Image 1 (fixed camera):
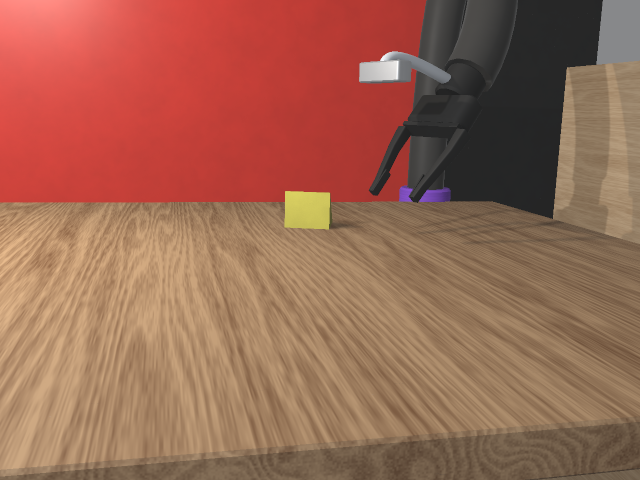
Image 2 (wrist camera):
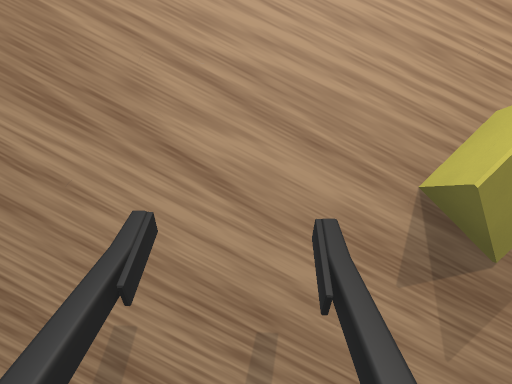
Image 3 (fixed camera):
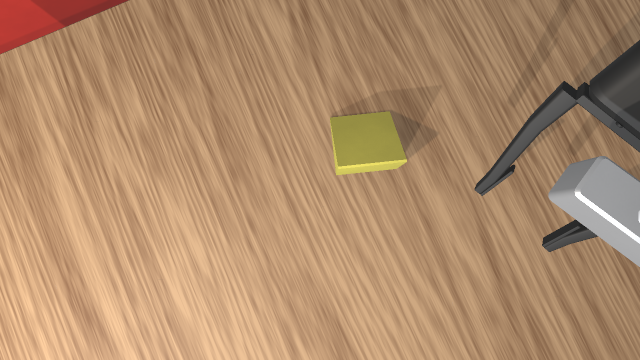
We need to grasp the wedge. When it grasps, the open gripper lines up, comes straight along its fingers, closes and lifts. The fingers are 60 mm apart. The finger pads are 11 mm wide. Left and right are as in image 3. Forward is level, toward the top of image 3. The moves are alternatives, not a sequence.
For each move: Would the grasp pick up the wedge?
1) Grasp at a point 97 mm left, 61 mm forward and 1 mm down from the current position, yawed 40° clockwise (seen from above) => No
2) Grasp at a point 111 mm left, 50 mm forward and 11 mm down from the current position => No
